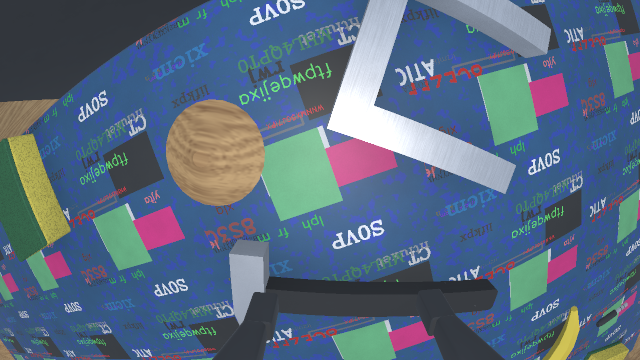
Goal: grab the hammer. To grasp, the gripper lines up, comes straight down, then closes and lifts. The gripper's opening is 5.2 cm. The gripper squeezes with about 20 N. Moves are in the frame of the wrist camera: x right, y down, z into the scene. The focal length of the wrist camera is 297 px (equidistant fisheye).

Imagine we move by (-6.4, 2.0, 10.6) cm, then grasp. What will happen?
It's held firmly, and lifts cleanly.
